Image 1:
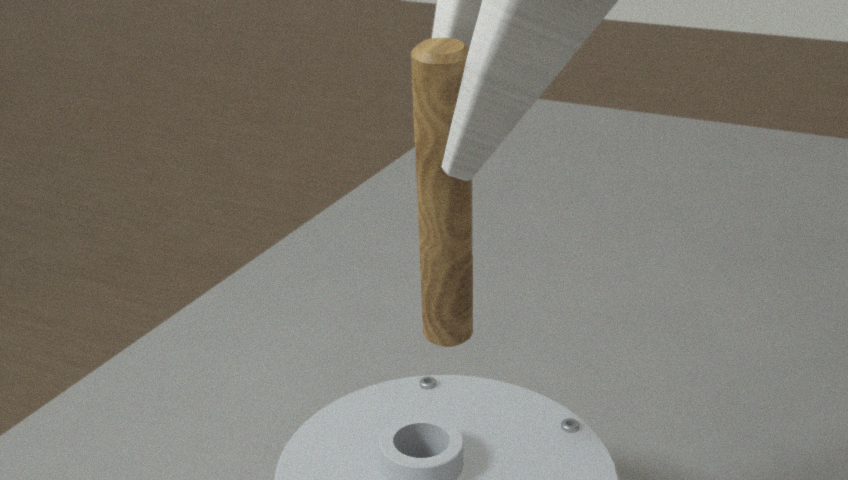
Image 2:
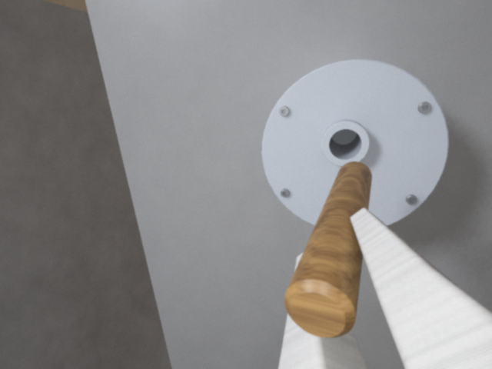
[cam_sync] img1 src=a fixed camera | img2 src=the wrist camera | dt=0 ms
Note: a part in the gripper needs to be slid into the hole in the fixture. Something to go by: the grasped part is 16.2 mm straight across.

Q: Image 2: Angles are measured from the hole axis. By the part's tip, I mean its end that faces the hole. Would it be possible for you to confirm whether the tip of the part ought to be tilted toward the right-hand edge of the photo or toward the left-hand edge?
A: It ought to be tilted toward the left-hand edge.

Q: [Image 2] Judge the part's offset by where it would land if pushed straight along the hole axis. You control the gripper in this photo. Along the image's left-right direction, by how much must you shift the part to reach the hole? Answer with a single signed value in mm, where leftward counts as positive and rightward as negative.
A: +4.5 mm

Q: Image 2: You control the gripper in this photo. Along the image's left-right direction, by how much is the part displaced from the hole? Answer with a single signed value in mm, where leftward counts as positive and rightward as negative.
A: -4.5 mm

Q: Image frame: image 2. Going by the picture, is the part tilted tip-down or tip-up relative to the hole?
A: tip-up

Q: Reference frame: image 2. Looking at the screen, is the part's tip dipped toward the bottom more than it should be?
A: No

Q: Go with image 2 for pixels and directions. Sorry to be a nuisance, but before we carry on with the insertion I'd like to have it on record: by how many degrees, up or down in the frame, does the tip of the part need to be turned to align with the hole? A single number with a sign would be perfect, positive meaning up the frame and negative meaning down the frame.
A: -2°

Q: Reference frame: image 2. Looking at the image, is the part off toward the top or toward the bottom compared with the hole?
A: It's off toward the bottom of the image.
